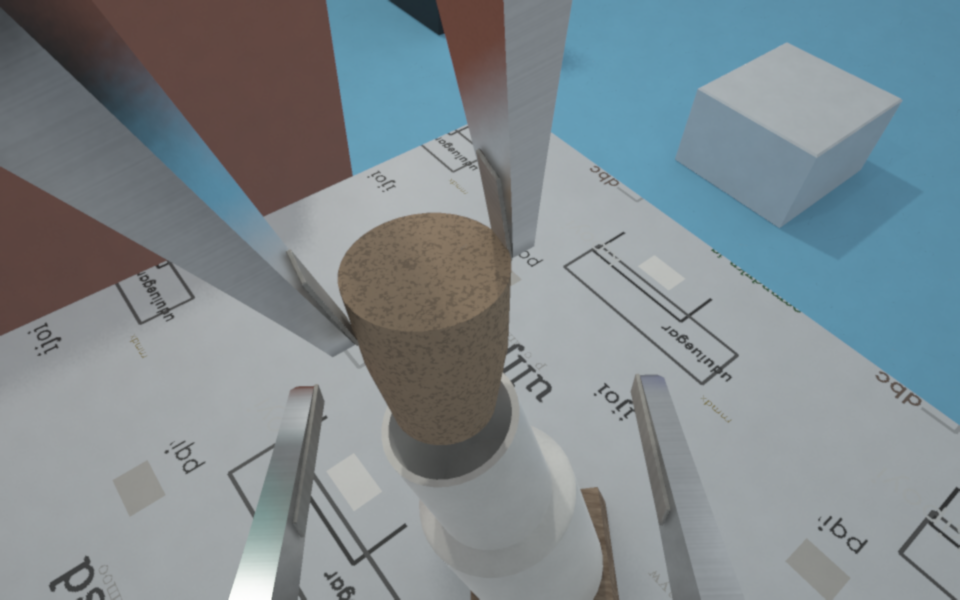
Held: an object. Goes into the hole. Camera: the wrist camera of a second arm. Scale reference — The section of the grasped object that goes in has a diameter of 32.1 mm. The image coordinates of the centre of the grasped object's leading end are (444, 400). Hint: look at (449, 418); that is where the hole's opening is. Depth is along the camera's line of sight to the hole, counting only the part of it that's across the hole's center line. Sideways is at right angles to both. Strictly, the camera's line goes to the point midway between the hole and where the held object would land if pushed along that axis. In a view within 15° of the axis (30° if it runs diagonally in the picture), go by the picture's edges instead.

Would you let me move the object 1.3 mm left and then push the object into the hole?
No. Swing the object's back end 13° left, pivoting on its leading end. Then make that move, and push it straight in.
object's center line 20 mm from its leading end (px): (436, 346)
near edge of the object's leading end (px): (467, 438)
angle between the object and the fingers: 22°
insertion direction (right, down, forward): [0.26, 0.61, 0.74]
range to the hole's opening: 16.7 cm
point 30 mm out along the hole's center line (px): (408, 352)
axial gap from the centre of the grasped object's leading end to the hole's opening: 7.9 mm
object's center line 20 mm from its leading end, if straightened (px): (417, 354)
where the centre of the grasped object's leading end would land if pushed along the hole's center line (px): (453, 415)
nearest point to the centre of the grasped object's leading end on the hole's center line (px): (439, 402)
